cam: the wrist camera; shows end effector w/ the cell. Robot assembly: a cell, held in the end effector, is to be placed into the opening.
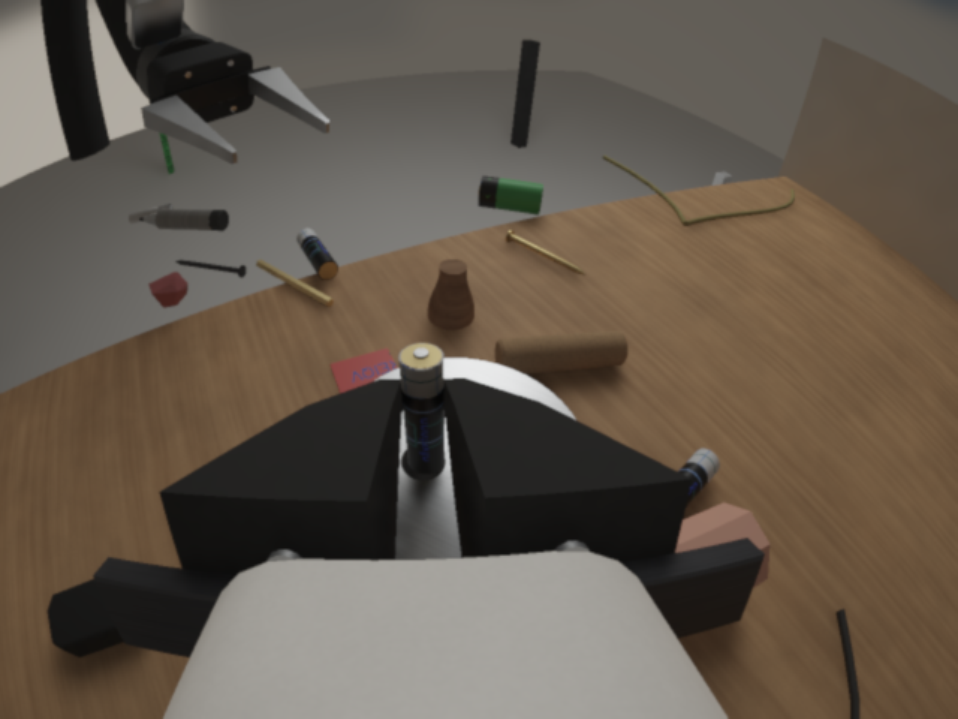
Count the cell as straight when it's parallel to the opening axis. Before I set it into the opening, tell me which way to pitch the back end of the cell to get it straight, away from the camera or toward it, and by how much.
Toward the camera by 8°
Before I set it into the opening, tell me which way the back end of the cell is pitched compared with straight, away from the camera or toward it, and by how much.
Away from the camera by 8°
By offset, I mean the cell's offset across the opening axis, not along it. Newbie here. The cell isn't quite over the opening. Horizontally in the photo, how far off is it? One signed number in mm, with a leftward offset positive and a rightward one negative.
-1.2 mm
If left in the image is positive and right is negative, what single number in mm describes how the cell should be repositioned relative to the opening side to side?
+1.2 mm
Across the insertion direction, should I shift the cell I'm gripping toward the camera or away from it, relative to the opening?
I should shift it away from the camera.
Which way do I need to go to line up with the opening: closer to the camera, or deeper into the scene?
Deeper into the scene.
